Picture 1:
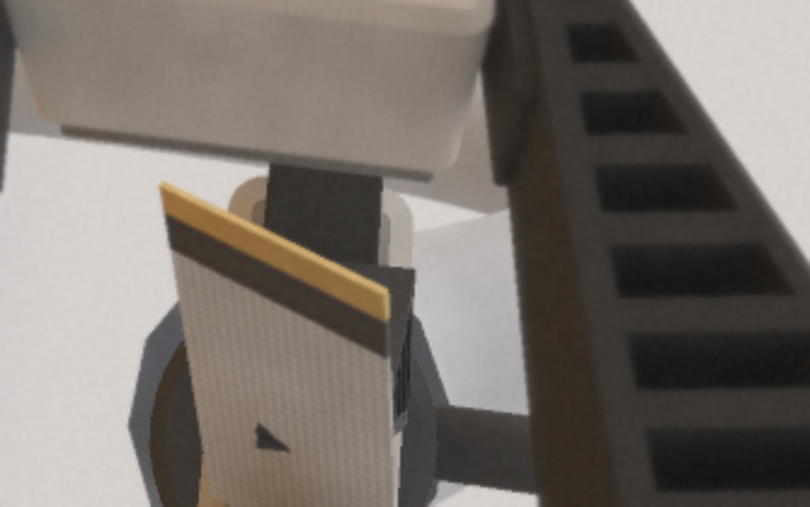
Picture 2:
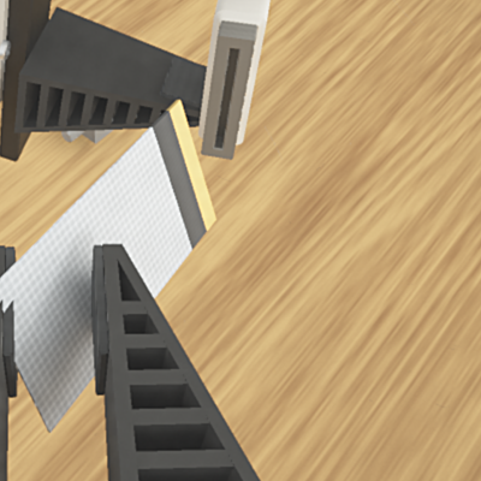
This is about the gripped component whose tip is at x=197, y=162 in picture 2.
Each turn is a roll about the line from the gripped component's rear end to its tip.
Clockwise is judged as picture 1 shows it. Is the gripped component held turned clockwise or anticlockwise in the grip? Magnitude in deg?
24° clockwise
